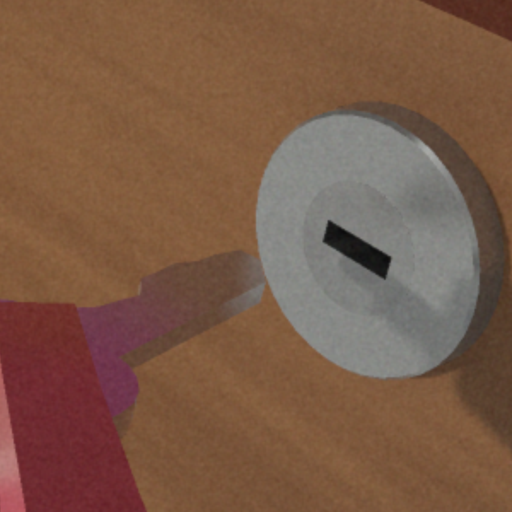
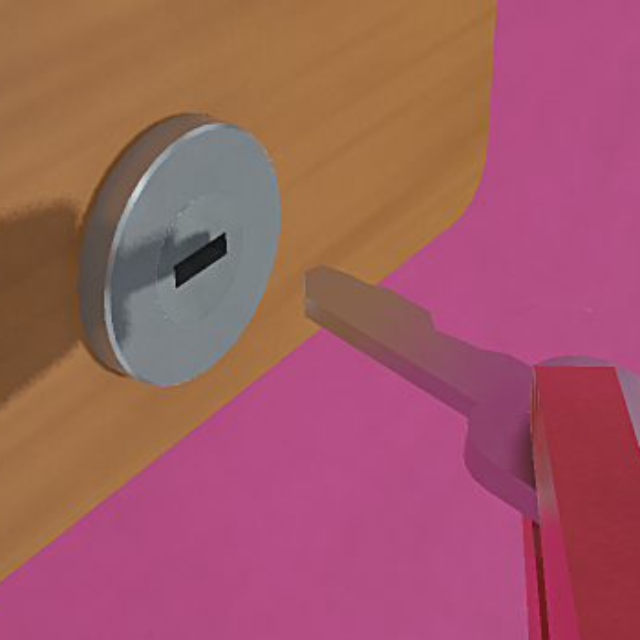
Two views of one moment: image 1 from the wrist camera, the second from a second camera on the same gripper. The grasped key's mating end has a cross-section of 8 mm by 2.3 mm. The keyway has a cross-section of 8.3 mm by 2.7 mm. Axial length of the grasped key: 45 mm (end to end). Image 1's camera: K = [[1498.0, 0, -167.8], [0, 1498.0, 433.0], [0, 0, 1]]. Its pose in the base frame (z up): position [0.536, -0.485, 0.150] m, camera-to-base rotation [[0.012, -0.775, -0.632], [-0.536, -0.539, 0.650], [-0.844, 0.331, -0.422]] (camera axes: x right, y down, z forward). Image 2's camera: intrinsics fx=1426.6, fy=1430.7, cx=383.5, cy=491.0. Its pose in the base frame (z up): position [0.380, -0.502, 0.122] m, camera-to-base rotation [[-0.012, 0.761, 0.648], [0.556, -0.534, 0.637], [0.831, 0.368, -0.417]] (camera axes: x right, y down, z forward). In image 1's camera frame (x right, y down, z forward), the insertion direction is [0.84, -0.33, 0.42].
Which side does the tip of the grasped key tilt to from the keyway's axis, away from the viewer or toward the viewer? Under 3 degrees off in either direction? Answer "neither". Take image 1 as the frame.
away

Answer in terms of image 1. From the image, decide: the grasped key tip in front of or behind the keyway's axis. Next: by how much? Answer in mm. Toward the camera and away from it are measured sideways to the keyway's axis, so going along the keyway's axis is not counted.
2.6 mm behind

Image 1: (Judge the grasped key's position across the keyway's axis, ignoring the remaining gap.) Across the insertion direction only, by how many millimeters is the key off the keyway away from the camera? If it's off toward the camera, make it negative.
+2.6 mm

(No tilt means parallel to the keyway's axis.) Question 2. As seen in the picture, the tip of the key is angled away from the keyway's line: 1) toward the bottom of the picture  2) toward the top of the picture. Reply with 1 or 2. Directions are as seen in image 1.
2

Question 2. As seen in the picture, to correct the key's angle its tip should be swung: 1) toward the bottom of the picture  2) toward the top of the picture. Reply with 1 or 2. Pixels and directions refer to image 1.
1

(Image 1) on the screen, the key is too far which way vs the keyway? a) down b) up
b

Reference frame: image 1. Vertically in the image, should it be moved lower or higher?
Lower
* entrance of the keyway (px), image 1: [356, 249]
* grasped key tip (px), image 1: [247, 265]
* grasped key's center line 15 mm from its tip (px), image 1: [151, 312]
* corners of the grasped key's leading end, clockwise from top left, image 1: [240, 249], [260, 260], [254, 280], [234, 270]
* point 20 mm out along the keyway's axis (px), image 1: [208, 308]
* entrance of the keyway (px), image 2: [200, 259]
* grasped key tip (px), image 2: [312, 278]
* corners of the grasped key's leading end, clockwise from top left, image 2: [304, 273], [320, 264], [319, 283], [303, 292]
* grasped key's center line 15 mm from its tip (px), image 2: [423, 345]
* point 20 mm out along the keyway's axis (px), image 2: [361, 322]
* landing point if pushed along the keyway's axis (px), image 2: [222, 244]
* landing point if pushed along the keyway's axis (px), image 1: [329, 233]

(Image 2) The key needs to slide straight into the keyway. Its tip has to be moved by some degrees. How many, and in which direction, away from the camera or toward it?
5 degrees, toward the camera.
